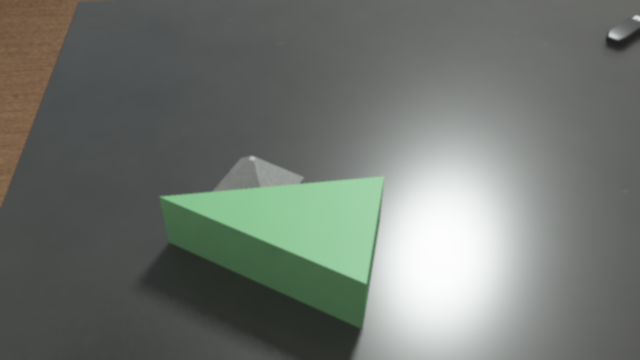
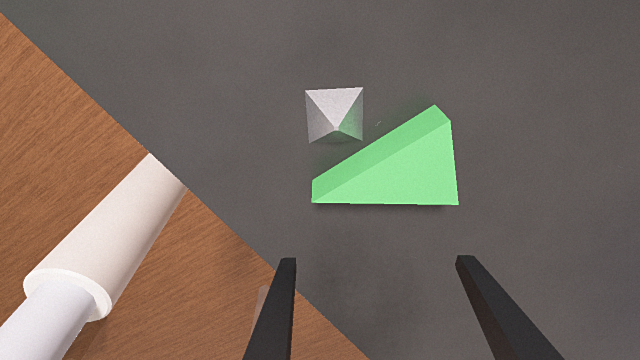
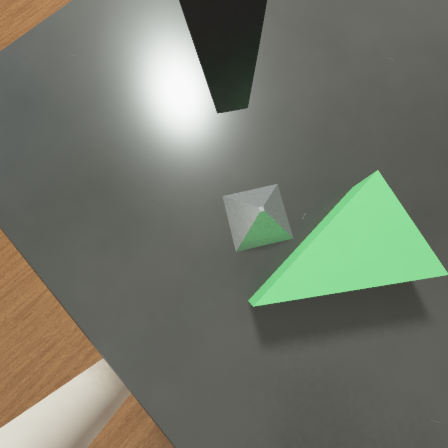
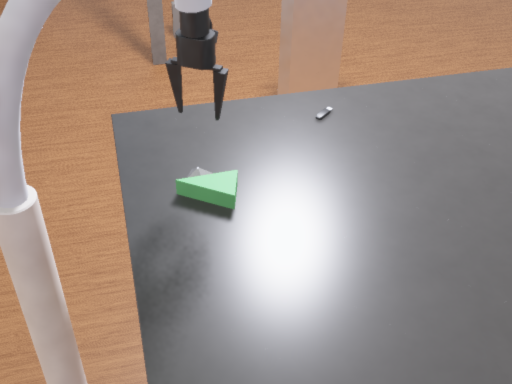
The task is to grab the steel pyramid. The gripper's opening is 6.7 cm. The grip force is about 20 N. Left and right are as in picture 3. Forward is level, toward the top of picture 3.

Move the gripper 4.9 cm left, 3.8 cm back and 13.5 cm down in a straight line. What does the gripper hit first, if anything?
Nothing
